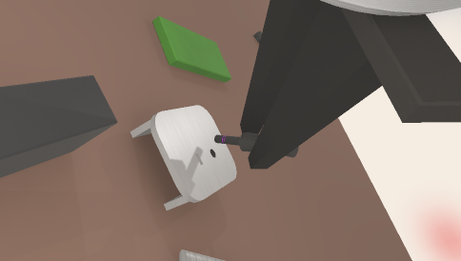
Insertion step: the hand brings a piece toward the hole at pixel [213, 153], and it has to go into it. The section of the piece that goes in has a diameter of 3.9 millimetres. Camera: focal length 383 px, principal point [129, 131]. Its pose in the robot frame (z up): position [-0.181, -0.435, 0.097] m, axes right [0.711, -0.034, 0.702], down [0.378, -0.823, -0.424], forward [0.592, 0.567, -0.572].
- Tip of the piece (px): [216, 138]
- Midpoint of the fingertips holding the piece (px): [252, 147]
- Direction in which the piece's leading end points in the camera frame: [-0.67, -0.07, 0.74]
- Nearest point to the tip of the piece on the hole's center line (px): [223, 148]
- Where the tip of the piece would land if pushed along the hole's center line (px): [206, 143]
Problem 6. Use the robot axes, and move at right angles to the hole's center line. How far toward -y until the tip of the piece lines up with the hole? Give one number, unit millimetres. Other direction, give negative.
3.5
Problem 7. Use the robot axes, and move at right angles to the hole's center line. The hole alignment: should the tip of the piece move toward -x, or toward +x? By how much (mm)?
+x, 4.4 mm
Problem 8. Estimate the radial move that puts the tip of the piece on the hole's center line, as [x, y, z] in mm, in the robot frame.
[4.4, -3.5, 0.0]
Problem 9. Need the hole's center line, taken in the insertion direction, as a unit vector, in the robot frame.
[0.00, 0.00, -1.00]
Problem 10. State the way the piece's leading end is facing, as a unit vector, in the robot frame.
[-0.07, 0.50, -0.86]
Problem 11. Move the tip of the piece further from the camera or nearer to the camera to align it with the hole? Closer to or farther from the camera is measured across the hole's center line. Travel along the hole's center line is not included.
Further
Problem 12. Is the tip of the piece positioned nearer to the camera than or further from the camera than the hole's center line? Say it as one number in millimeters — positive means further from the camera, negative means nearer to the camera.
-1.7
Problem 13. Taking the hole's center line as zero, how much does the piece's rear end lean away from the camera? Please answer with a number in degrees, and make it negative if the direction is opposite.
-14.6
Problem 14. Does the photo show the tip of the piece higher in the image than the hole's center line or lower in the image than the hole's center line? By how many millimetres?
Higher, 5.4 mm
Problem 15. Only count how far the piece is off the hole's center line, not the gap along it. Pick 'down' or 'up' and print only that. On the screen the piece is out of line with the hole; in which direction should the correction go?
down
